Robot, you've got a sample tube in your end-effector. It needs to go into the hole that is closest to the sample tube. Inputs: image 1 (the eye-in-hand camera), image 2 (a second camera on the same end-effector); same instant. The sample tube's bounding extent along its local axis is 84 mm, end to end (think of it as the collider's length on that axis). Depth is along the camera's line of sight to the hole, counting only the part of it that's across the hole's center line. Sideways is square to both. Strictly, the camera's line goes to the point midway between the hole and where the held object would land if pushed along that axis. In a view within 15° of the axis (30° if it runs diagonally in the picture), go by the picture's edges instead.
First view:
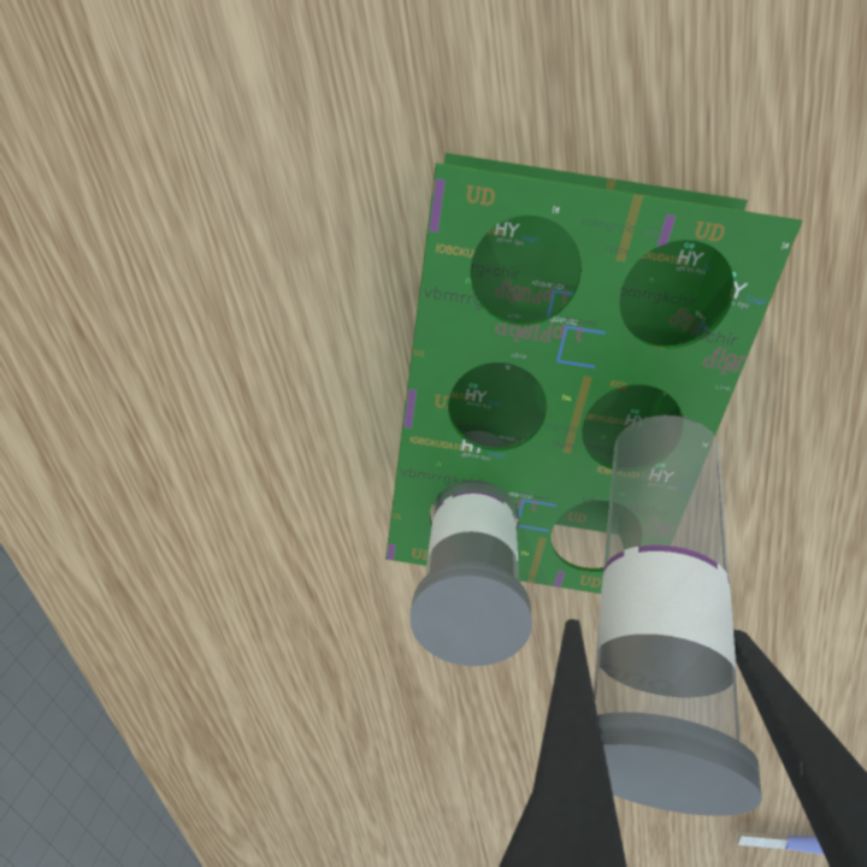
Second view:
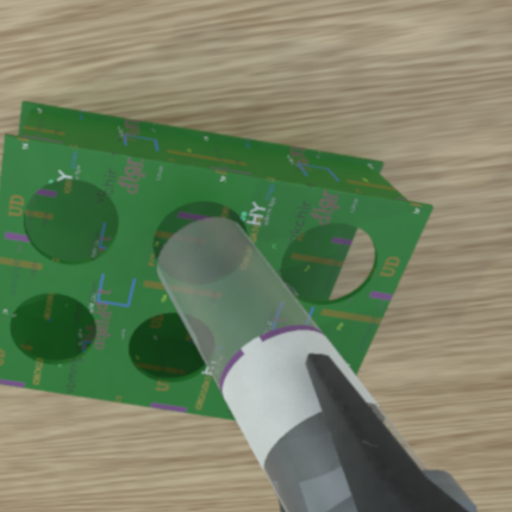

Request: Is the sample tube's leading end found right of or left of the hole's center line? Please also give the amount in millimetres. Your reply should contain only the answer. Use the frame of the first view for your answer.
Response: 6.0 mm right
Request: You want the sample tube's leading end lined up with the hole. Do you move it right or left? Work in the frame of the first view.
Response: left
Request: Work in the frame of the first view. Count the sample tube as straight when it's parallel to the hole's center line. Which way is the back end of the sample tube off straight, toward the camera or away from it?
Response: Away from the camera, by 10°.
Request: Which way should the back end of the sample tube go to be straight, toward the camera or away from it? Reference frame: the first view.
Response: Toward the camera, by 10°.
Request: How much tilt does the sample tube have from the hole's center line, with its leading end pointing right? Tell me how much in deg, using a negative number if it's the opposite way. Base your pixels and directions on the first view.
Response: 18
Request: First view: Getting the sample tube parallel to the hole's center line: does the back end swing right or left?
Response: right
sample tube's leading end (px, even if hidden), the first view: (665, 449)
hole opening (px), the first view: (632, 429)
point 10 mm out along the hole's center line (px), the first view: (639, 446)
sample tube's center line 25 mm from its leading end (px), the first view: (664, 522)
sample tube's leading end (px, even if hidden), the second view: (200, 253)
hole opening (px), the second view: (200, 244)
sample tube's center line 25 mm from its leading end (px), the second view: (241, 316)
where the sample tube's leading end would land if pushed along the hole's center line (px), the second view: (193, 228)
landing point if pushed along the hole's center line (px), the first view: (652, 422)
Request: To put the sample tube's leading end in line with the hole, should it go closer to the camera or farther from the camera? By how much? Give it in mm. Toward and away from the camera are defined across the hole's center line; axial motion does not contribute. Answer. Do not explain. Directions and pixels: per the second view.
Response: 6.0 mm farther
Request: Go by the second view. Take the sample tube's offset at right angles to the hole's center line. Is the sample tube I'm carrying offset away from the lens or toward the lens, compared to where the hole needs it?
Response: It's offset toward the lens.
